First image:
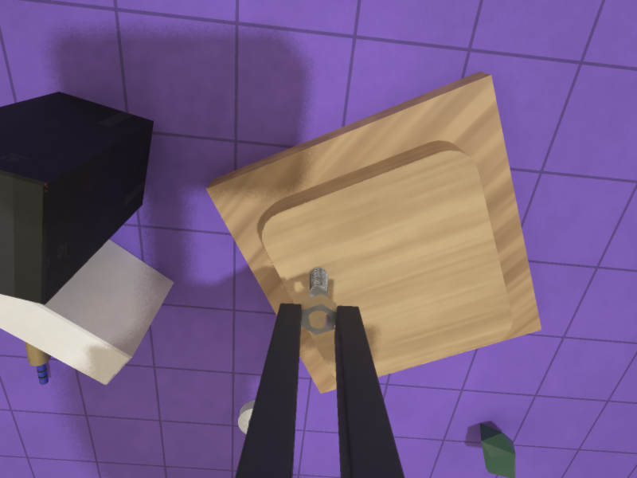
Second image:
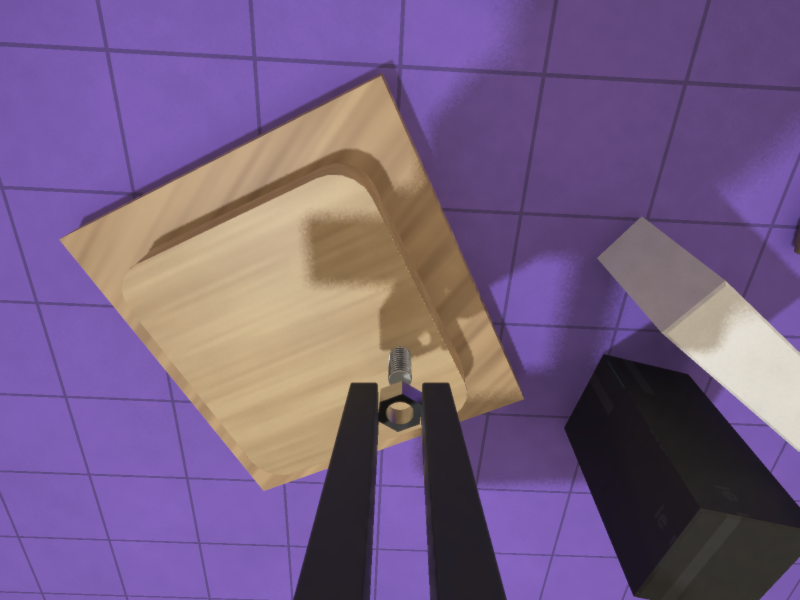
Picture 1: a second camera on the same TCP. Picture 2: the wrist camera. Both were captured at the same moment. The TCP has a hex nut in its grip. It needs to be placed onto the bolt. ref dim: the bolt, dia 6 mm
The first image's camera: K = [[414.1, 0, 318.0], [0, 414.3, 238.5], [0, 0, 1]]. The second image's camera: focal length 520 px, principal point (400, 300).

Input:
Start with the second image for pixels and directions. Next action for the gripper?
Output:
It's lined up and straight, so guide it straight on.
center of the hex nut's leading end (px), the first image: (318, 308)
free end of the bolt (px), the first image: (318, 294)
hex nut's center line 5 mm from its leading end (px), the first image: (318, 319)
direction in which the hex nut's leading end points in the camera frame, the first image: [0.00, -0.46, 0.89]
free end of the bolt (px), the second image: (400, 380)
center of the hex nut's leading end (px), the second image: (400, 399)
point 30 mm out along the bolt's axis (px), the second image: (400, 471)
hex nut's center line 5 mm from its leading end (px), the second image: (399, 413)
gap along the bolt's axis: 7.4 mm
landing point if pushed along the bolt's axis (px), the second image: (400, 380)
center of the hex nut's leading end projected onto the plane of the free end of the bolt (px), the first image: (318, 294)
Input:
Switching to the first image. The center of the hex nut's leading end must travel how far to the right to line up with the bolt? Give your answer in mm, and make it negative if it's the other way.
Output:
0.0
